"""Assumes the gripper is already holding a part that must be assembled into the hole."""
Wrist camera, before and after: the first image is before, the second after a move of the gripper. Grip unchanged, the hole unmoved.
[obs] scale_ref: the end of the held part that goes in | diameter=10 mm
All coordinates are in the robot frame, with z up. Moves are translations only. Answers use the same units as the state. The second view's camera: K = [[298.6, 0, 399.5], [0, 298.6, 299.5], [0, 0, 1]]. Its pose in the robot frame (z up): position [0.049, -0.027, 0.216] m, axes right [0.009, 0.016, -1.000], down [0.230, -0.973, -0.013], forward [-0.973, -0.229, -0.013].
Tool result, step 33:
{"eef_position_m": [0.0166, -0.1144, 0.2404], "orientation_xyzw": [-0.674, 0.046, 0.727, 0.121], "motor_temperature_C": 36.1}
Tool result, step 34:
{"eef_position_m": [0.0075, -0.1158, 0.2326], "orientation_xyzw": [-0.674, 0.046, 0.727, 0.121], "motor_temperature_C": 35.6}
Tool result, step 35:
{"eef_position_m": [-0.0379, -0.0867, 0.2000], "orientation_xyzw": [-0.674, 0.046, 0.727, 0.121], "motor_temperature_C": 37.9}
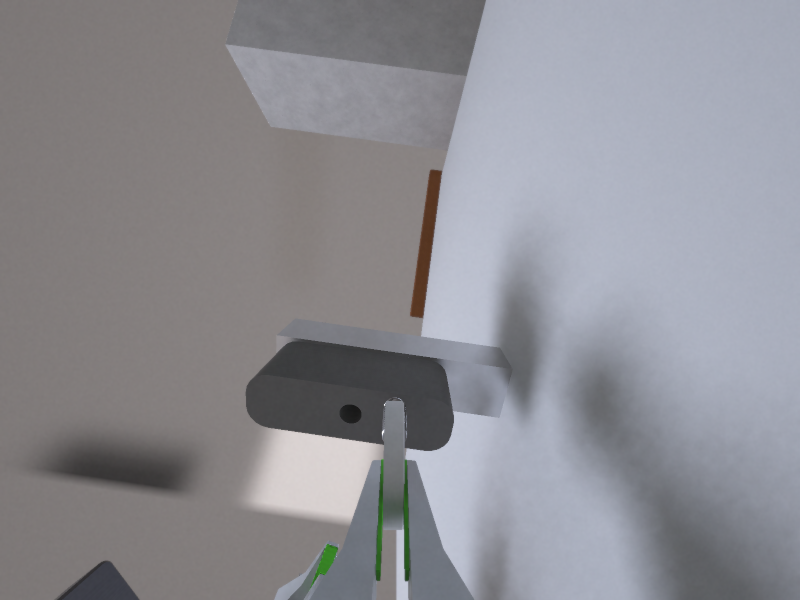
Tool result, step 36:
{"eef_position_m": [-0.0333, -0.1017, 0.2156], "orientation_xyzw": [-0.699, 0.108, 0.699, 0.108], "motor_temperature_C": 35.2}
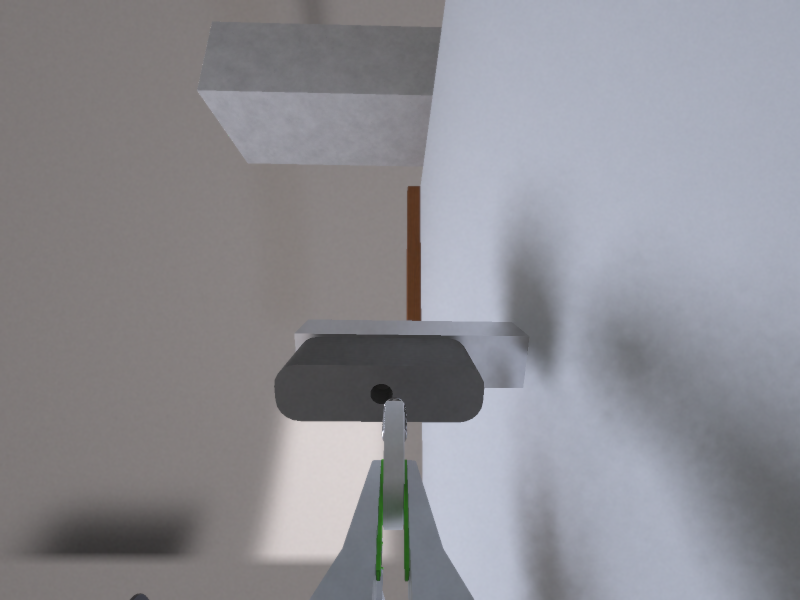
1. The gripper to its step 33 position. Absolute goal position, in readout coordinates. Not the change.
[0.0166, -0.1144, 0.2404]
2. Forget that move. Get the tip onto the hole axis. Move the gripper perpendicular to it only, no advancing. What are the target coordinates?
[-0.0333, -0.1027, 0.2221]
